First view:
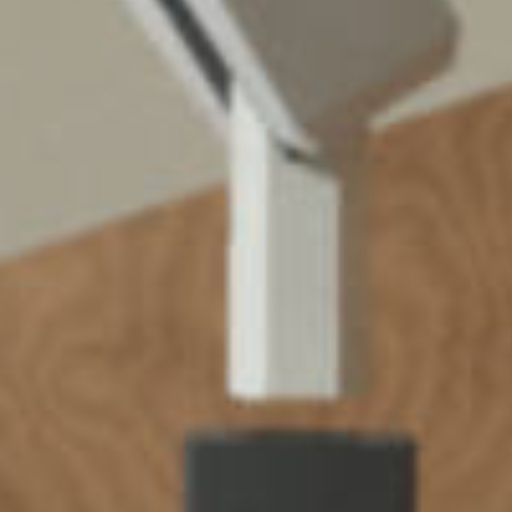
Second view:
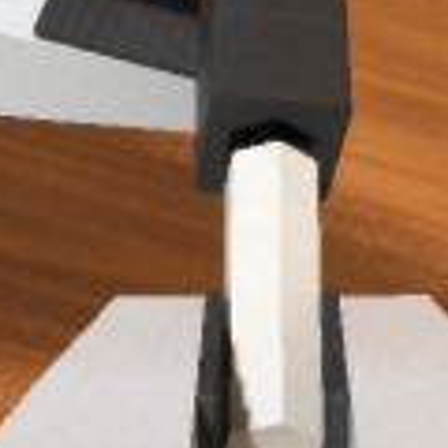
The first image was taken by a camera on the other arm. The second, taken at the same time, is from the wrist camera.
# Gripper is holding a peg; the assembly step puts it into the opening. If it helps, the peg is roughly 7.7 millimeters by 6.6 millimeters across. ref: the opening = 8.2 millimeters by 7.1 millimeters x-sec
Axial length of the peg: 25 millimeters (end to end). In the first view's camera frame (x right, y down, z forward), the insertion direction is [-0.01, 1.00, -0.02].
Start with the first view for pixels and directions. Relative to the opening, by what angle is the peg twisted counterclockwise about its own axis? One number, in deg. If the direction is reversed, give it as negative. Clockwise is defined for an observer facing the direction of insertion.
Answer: 0

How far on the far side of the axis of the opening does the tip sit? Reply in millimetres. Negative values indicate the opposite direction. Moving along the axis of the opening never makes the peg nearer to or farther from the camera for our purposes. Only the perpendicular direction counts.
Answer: 0
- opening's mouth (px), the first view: (300, 434)
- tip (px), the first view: (300, 394)
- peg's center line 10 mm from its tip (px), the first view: (301, 212)
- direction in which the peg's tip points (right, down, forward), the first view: [-0.01, 1.00, -0.01]
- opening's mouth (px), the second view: (270, 150)
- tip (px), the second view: (271, 171)
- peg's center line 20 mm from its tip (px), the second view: (272, 385)
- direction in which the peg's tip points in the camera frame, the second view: [-0.03, -0.74, 0.67]
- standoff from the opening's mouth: 2 mm
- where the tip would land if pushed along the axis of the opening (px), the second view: (270, 150)
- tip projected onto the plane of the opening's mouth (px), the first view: (300, 434)
